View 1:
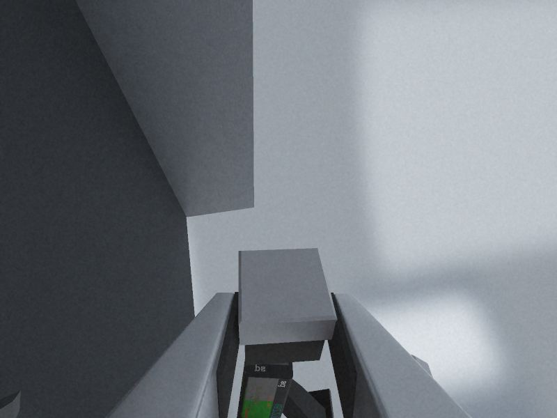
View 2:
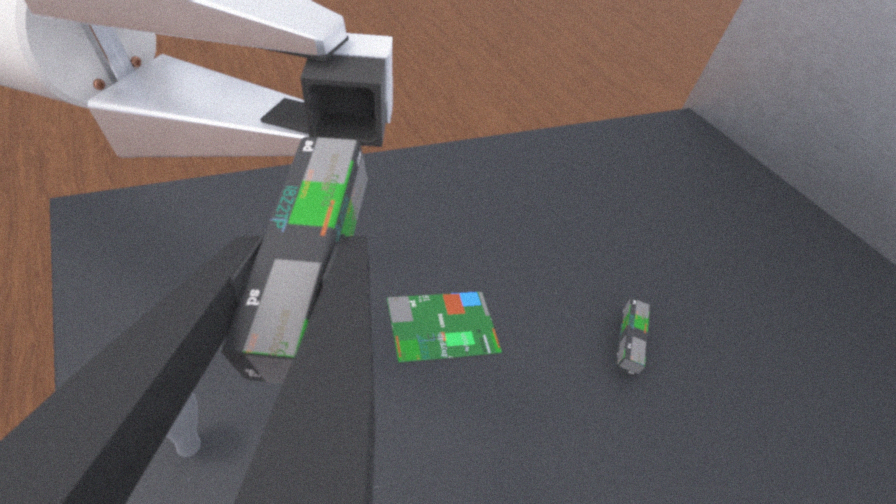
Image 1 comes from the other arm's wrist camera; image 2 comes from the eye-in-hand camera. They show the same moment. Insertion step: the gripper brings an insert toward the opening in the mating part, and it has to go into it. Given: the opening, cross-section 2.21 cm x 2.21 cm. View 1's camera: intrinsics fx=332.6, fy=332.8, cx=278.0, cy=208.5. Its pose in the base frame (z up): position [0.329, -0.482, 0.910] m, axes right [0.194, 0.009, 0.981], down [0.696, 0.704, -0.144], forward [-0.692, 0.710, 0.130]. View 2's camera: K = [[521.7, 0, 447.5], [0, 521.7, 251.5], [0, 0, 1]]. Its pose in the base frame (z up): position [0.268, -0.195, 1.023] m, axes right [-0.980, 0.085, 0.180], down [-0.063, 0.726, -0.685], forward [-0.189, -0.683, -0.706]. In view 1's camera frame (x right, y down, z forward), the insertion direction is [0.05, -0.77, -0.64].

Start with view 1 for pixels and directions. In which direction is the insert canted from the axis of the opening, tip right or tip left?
Right
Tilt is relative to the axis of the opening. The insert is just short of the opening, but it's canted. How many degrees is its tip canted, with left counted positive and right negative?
-4.8°
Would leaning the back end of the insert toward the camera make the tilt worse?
Yes
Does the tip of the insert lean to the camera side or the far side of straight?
It leans to the far side, by 5.7°.
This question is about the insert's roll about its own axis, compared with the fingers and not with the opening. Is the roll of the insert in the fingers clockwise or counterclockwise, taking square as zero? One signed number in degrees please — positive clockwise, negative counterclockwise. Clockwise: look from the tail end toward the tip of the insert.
-0.2
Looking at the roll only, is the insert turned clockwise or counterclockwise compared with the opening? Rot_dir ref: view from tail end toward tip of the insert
Counterclockwise
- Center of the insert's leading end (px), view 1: [269, 355]
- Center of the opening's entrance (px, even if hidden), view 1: [279, 328]
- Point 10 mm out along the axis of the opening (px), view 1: [278, 341]
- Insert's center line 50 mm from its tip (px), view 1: [257, 411]
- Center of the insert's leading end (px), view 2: [335, 160]
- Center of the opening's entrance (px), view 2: [343, 114]
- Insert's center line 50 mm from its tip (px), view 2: [294, 290]
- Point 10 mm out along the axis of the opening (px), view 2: [339, 132]
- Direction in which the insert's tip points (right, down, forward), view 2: [0.10, -0.82, 0.57]
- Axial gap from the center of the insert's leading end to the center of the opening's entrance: 21 mm
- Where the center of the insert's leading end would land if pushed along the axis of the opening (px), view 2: [344, 122]
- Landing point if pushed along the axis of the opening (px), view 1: [271, 329]
